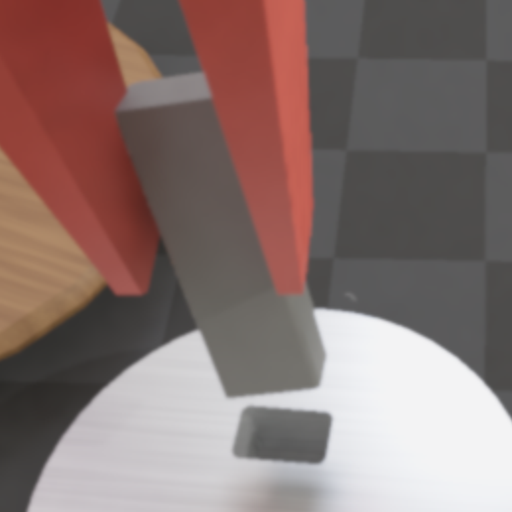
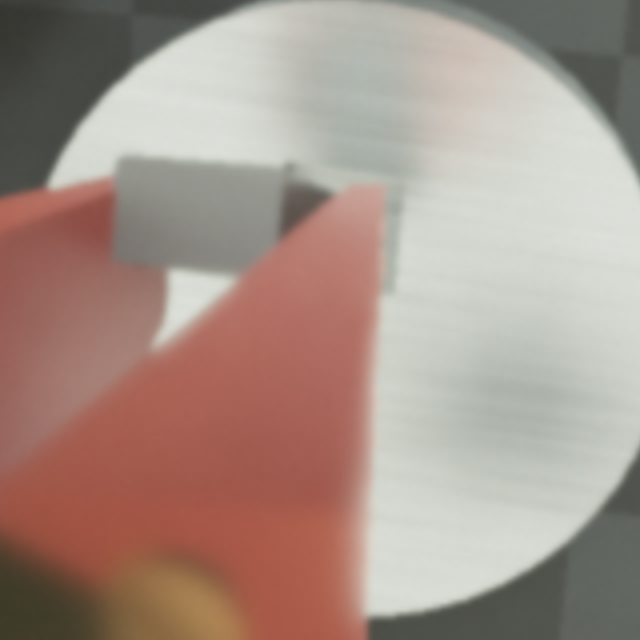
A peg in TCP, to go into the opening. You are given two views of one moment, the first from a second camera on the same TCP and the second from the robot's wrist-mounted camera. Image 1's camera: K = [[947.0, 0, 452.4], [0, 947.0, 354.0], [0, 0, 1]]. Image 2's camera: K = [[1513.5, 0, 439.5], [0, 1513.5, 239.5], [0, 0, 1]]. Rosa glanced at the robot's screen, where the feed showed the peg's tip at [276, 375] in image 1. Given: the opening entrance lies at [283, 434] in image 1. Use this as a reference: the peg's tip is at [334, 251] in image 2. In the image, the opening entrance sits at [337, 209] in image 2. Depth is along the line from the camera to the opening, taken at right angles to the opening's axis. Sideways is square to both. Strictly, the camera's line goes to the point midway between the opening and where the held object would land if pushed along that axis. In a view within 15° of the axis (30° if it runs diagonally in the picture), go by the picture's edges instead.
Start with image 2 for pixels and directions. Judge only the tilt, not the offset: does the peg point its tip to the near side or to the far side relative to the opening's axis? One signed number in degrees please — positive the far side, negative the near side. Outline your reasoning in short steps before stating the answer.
Tip at [334, 251]
50 mm back along its center line: [198, 215]
If it were straight, that would be at [270, 390]
The difference has a component of 115.7 px to the near side
At about 10.04 px/mm, that's 115.7 / 10.04 = 11.5 mm
Its back end leans asin(11.5 / 50) = 13° that way, so its tip points to the far side
Final answer: 13
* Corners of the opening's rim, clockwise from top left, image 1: [242, 404], [335, 411], [325, 465], [229, 457]
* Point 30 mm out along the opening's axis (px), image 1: [255, 345]
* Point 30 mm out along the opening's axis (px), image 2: [308, 268]
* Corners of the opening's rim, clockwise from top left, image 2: [278, 159], [407, 179], [395, 259], [269, 240]
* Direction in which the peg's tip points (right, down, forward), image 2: [0.19, 0.08, 0.98]
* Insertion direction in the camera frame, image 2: [0.05, -0.25, 0.97]
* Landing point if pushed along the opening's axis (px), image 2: [352, 211]
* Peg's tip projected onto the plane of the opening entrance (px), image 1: [294, 434]
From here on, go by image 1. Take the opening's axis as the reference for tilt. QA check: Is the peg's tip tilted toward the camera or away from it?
The tip is tilted 20° toward the camera.
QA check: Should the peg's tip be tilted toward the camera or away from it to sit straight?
The tip should be tilted 20° away from the camera.
